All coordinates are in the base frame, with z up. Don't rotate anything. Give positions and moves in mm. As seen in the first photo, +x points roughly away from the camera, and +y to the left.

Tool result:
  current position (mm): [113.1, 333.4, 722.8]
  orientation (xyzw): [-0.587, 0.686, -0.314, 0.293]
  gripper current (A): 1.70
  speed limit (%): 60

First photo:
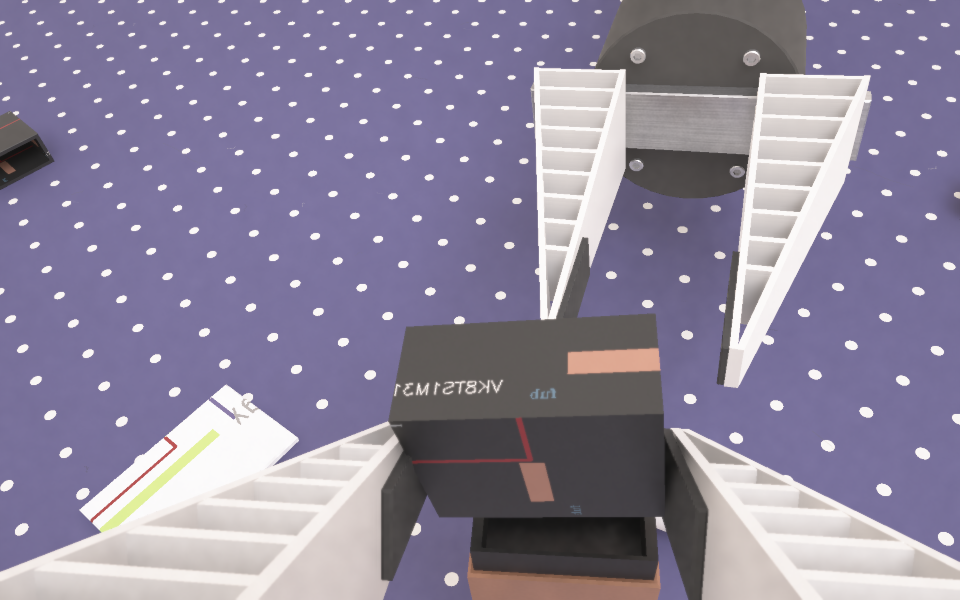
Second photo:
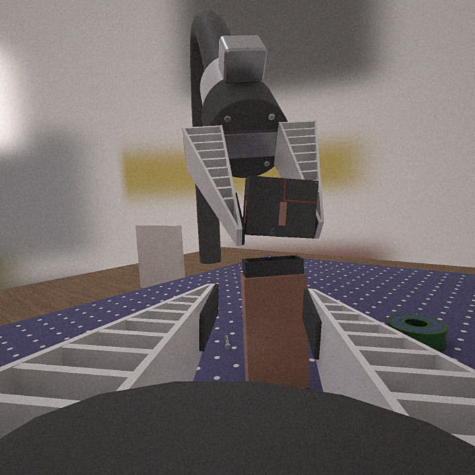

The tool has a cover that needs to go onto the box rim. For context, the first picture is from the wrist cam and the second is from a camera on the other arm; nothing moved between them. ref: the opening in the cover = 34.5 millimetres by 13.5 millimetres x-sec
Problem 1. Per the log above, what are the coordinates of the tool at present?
[113.1, 333.4, 722.8]

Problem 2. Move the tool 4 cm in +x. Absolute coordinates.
[153.1, 333.4, 722.8]

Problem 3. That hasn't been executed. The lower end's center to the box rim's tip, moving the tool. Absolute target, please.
[110.0, 331.4, 709.1]
